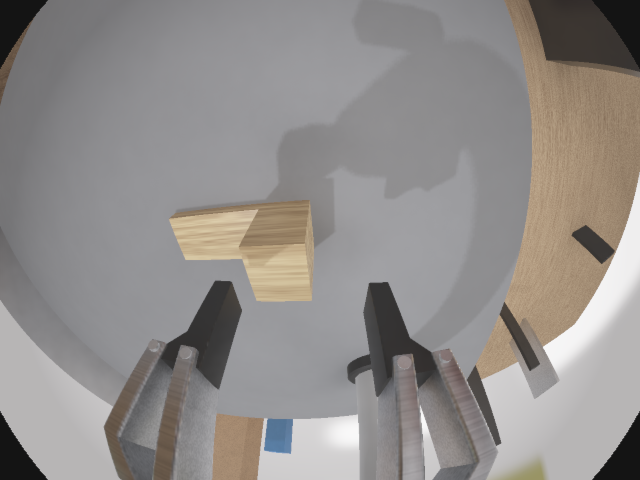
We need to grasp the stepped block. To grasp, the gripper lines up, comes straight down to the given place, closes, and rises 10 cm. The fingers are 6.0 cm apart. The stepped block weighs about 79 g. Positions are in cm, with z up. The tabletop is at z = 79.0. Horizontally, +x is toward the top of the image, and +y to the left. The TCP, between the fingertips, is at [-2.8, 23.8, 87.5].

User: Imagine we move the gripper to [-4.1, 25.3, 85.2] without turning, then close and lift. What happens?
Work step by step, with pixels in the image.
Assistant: Open fingertips: [229, 281] and [330, 283]
Their height above the table: 6.2 cm
Way in: clear.
Between the pads: nothing. They close 0.4 cm short of it.
Answer: The fingers miss it, and close on air.

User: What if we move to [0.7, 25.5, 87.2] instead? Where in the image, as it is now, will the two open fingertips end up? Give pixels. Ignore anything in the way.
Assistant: [185, 229] and [329, 227]

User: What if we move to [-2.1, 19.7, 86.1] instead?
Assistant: [322, 268] and [436, 265]
